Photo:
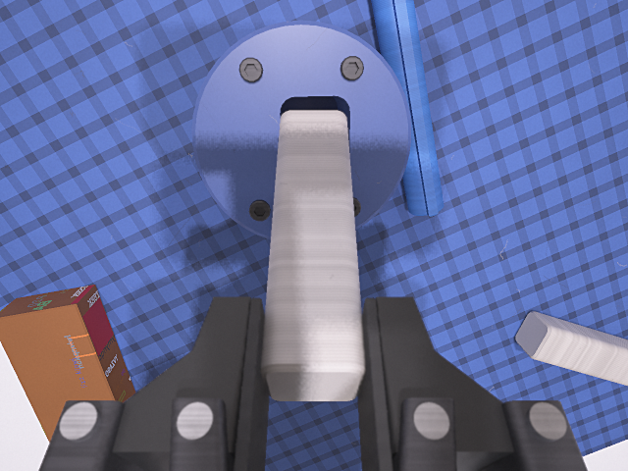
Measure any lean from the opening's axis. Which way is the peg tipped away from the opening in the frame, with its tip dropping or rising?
rising

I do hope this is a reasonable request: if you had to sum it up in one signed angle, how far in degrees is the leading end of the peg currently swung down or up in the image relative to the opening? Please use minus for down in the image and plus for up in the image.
+33°

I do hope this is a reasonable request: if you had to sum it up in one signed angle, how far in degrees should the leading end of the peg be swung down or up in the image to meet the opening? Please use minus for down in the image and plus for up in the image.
-33°

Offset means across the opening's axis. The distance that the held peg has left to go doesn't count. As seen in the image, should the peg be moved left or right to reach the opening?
Right

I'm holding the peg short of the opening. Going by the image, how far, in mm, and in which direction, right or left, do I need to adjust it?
0.9 mm, right

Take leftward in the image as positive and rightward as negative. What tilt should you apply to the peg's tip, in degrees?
3°

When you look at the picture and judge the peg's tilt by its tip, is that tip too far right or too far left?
The tip is too far right.
